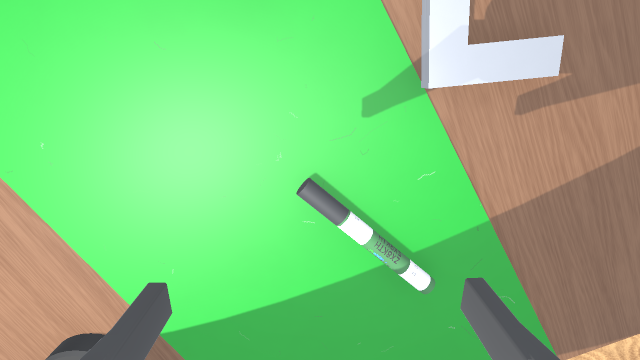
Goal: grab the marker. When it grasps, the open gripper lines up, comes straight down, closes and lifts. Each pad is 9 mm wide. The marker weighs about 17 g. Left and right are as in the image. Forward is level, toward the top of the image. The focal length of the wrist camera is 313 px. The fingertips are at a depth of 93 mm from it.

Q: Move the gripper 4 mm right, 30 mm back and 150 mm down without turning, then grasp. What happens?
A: It's held firmly, and lifts cleanly.

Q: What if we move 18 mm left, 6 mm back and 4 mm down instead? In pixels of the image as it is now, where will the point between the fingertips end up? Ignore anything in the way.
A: (258, 304)
